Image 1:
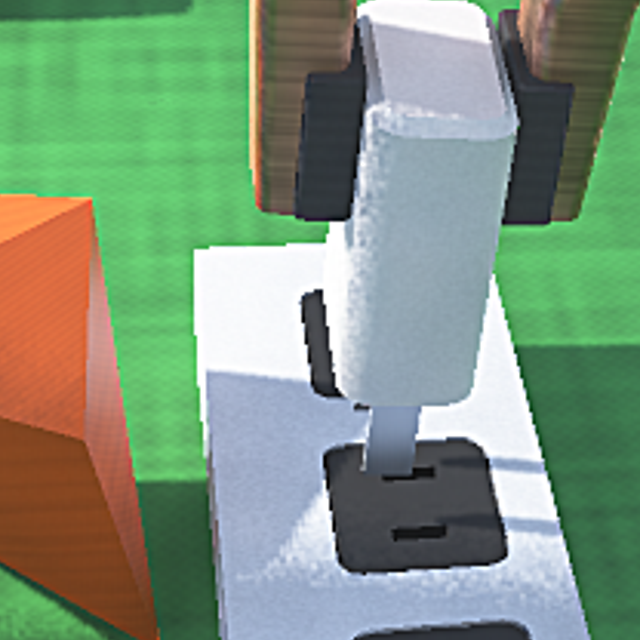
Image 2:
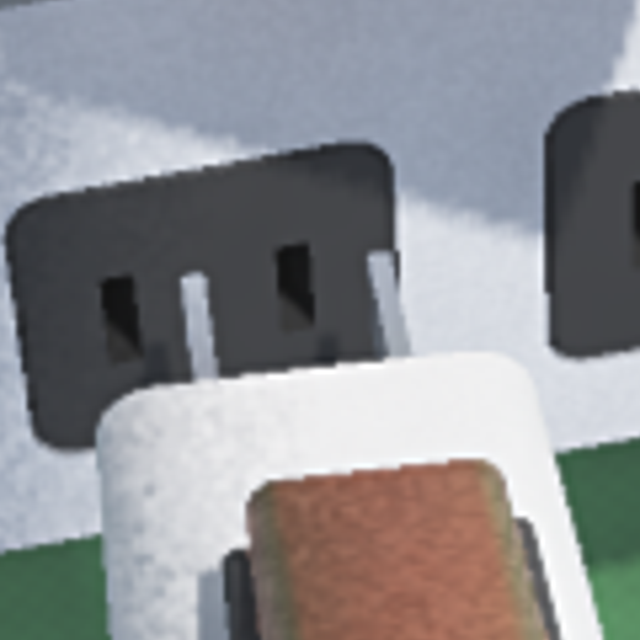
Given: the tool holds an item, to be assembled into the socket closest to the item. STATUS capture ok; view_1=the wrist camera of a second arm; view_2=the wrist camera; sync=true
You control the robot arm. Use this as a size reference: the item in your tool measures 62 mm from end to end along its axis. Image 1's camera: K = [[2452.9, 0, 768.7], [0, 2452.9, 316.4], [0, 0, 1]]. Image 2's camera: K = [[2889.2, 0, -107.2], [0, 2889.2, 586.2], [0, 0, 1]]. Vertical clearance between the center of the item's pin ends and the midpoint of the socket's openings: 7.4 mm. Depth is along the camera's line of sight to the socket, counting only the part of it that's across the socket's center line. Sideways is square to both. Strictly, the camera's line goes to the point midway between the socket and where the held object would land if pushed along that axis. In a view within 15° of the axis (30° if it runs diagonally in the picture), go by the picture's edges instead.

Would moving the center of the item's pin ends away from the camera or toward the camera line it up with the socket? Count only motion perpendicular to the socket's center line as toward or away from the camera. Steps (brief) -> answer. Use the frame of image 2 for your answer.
Image 2: tip at x=287, y=298, socket at x=208, y=304
Image 1: tip at x=381, y=440, socket at x=414, y=503
Let g be the gap along the axis, d the offset away from image 2's camera, and s the offset to the right in image 2
s ≈ 5.3 mm
In image 2 it looks 1.5 mm out along the axis: 0.55 g + 0.84 d - 0.02 s = 1.5
In image 1 it looks 8.2 mm out along the axis: 0.78 g + 0.22 d + 0.58 s = 8.2
Solving: g = 7.4 mm, d = -2.9 mm
=> Away

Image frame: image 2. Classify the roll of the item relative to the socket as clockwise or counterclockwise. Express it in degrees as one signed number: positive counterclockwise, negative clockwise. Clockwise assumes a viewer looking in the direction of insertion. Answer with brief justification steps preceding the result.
Across its tip, its midline runs from x=184, y=310 to x=390, y=286
Matched to the socket, that would run from x=184, y=310 to x=390, y=286
So it's rolled about 0°
=> 0
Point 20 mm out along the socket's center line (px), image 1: x=418, y=381
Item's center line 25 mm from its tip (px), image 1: x=401, y=297
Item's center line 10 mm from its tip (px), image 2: x=302, y=387
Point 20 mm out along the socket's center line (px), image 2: x=264, y=459
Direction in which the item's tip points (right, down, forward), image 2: [0.00, -0.67, 0.74]
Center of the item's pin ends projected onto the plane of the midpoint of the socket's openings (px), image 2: x=265, y=245
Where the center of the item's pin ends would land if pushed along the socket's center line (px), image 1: x=380, y=484

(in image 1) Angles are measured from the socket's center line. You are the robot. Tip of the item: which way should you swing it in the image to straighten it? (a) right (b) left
a
